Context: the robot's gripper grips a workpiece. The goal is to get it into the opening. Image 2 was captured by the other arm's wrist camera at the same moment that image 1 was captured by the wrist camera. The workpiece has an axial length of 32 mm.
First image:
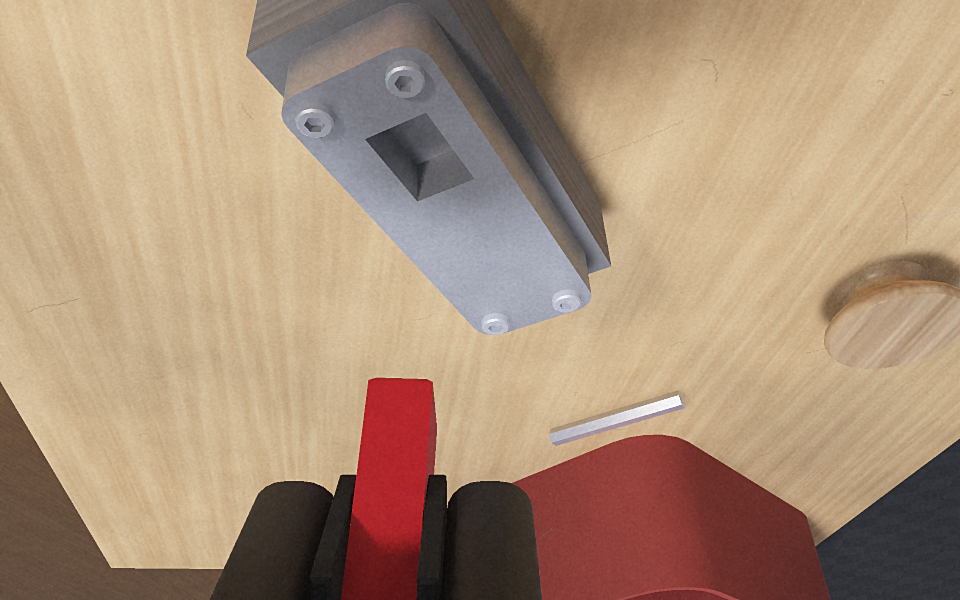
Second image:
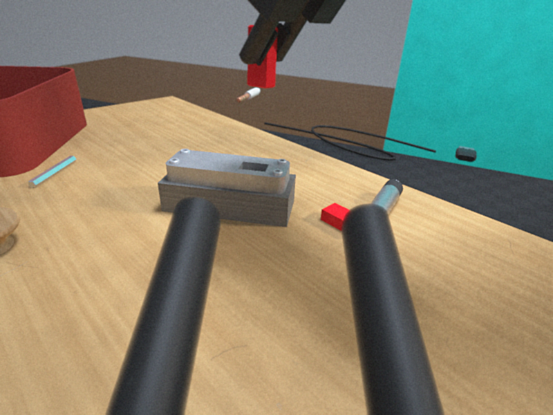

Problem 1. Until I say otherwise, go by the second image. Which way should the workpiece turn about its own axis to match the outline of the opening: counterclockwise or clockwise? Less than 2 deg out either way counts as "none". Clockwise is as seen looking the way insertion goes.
counterclockwise
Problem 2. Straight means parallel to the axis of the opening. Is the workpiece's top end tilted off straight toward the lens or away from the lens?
Away from the lens, 5 degrees.
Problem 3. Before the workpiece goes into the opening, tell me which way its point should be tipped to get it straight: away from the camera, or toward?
Away
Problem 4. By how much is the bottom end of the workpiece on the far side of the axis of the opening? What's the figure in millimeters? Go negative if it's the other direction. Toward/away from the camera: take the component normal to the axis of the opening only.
-0.7
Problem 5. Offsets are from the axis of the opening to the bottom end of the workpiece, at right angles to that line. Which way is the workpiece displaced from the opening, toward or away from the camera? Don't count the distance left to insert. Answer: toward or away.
toward
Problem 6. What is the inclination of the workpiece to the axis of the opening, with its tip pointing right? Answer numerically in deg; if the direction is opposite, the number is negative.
-1
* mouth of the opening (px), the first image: (421, 159)
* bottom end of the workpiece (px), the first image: (405, 399)
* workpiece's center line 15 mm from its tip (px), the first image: (395, 504)
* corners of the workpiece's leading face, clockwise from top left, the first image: (376, 377), (427, 379), (431, 420), (385, 419)
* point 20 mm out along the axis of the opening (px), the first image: (421, 244)
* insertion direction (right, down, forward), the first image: [-0.04, -0.80, 0.60]
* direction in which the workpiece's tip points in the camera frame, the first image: [0.03, -0.83, 0.56]
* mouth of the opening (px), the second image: (253, 166)
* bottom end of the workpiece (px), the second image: (261, 86)
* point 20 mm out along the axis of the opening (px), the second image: (253, 137)
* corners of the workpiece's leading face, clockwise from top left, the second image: (249, 85), (256, 85), (273, 87), (265, 88)
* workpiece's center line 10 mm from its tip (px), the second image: (261, 68)
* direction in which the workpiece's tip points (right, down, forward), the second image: [-0.05, 0.90, 0.43]
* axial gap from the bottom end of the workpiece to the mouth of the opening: 51.2 mm
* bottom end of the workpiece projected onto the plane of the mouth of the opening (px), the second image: (260, 167)
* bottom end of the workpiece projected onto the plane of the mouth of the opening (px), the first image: (408, 144)
